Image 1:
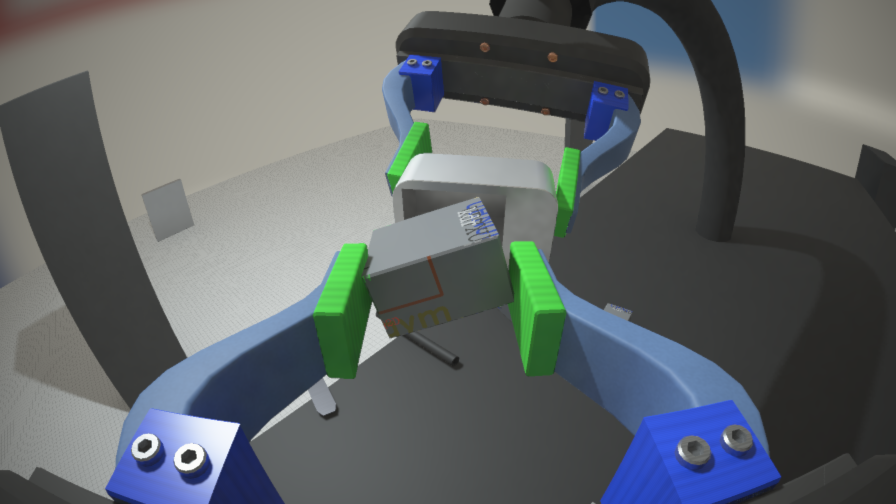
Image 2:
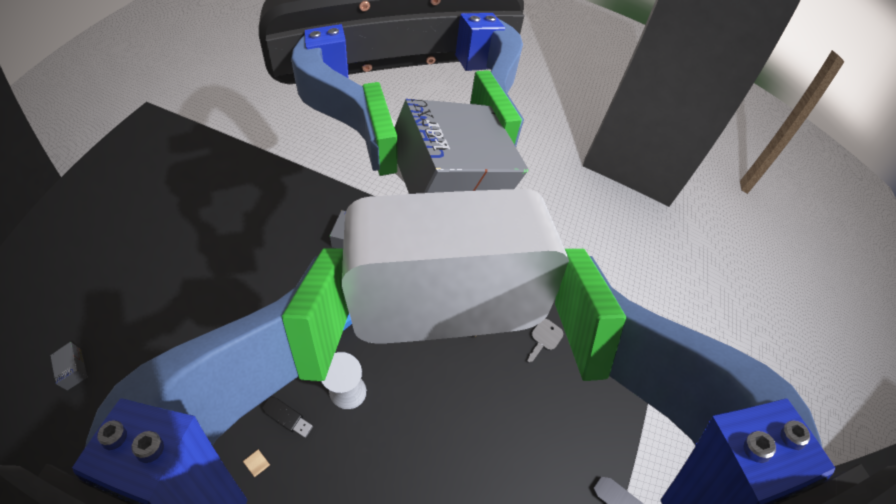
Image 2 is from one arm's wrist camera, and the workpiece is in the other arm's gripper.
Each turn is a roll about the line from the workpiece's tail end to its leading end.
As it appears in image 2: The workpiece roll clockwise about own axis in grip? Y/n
yes
